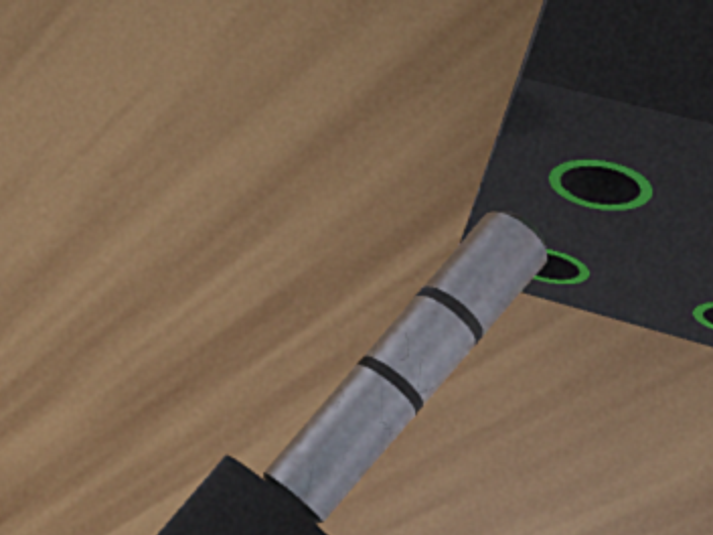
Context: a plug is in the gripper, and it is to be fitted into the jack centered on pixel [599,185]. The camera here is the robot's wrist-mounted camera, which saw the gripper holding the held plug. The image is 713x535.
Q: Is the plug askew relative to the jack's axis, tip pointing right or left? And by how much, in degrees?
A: Right, 21°
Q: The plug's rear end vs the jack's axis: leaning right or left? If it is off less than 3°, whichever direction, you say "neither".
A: Left
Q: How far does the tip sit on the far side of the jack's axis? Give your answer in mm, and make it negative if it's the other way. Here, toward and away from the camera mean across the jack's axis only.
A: -8.5
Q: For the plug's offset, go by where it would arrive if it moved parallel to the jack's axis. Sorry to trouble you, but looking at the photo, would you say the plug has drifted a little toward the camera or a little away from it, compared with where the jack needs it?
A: toward
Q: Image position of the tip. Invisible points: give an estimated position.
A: (521, 231)
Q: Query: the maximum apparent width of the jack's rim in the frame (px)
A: 82 px
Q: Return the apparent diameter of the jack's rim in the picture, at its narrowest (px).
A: 38 px
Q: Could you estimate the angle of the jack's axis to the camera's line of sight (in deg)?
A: 63°
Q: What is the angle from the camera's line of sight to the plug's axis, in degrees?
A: 65°
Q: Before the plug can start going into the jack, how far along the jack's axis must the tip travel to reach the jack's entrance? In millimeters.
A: 9.6 mm
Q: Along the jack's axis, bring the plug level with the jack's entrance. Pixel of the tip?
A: (557, 125)
